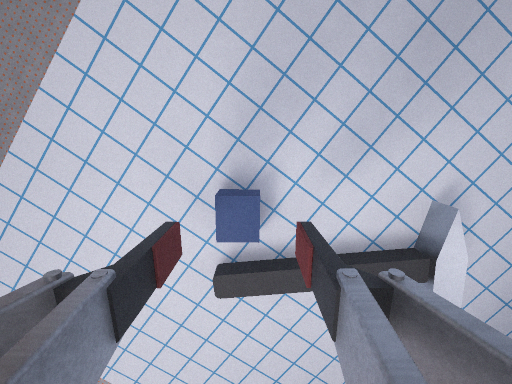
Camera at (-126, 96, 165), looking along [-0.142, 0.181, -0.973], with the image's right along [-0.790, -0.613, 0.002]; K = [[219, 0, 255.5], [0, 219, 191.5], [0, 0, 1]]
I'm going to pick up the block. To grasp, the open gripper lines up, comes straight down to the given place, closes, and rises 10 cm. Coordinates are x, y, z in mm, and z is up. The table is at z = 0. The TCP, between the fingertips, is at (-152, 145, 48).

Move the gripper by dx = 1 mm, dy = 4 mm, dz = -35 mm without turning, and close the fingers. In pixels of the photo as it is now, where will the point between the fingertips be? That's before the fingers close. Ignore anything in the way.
(237, 220)

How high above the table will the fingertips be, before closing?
13 mm

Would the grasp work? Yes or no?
Yes
